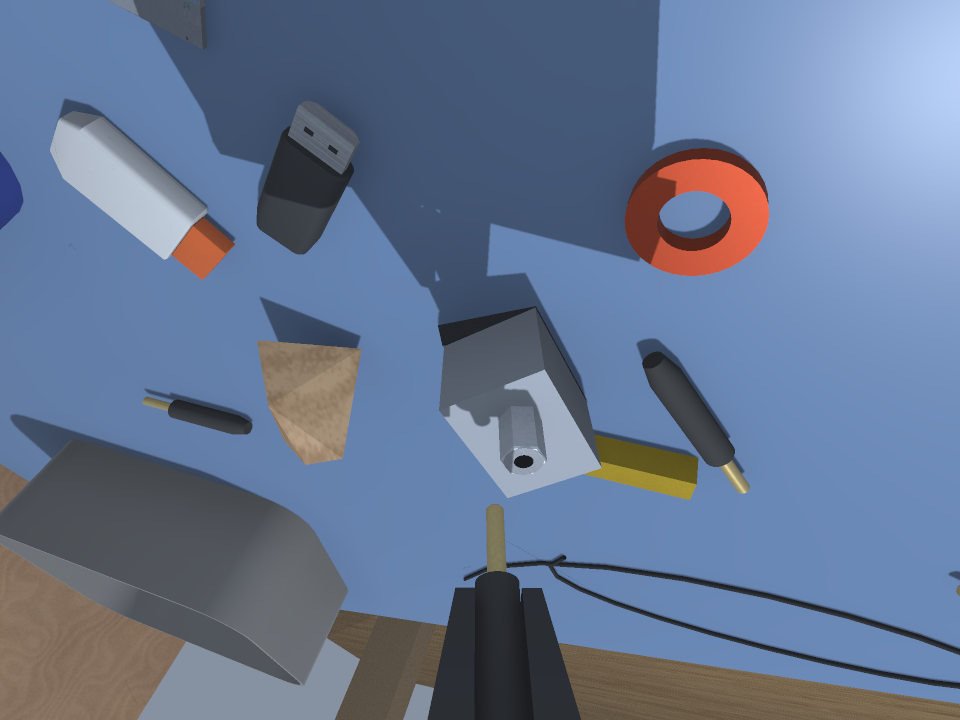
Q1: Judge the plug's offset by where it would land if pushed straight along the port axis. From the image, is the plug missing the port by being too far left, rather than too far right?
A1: Yes
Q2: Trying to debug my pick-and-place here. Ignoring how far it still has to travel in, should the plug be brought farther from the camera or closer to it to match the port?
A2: Closer
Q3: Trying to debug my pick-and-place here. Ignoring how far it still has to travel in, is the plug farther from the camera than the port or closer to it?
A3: Farther
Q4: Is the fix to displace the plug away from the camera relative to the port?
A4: No
